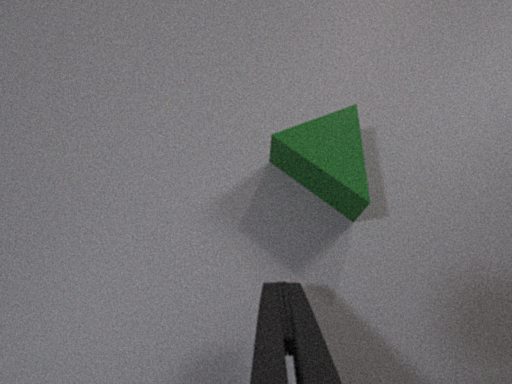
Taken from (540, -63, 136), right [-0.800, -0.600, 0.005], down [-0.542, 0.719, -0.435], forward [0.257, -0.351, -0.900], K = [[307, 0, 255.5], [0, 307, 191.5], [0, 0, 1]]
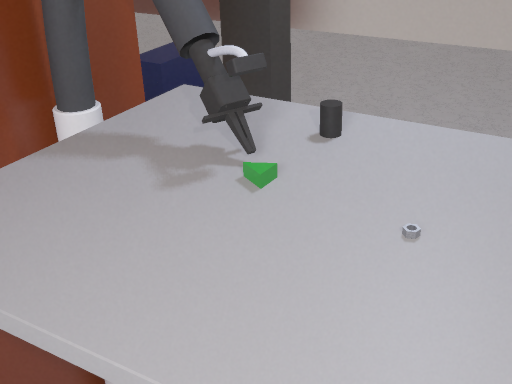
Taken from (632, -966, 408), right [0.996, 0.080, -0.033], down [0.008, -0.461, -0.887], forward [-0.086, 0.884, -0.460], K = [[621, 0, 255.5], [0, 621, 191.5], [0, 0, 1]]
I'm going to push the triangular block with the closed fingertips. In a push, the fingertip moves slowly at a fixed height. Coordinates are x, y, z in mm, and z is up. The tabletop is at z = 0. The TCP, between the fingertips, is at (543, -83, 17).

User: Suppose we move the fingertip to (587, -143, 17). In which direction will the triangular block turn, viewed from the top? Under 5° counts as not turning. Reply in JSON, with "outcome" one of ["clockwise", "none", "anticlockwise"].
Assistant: {"outcome": "clockwise"}
